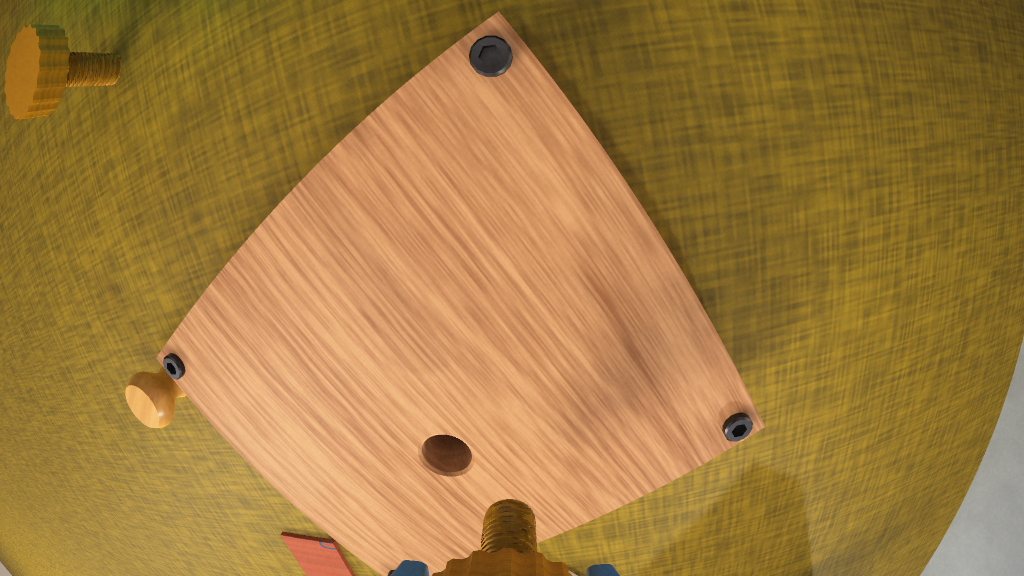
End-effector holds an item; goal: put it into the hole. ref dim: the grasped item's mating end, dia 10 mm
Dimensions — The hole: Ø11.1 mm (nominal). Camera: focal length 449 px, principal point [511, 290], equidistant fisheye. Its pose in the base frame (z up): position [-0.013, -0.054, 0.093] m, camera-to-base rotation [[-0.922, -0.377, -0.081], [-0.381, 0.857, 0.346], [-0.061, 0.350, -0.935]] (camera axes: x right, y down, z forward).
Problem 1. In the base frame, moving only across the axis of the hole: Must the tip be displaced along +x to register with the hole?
Yes

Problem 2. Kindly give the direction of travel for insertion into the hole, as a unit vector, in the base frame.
[0.00, 0.00, -1.00]

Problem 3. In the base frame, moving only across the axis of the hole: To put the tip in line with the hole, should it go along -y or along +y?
+y

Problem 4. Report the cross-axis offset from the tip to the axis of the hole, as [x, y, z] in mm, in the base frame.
[14.5, 3.3, 0.0]

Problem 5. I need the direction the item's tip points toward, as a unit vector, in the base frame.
[-0.06, 0.26, -0.96]

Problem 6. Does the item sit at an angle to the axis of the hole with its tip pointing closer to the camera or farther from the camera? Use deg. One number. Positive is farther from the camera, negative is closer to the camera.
+15.6

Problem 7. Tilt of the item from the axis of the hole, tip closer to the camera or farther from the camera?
Farther

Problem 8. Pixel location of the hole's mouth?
[446, 456]

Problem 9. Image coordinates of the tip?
[509, 518]

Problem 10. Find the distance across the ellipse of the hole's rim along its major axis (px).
51 px

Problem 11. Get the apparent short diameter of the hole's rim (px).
36 px

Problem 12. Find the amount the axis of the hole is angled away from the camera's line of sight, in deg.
43.3 degrees

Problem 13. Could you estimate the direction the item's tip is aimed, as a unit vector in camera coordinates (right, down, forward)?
[0.02, -0.09, 1.00]

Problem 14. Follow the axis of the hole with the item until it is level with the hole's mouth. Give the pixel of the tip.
[514, 468]

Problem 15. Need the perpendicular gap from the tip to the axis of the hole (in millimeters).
14.9 mm
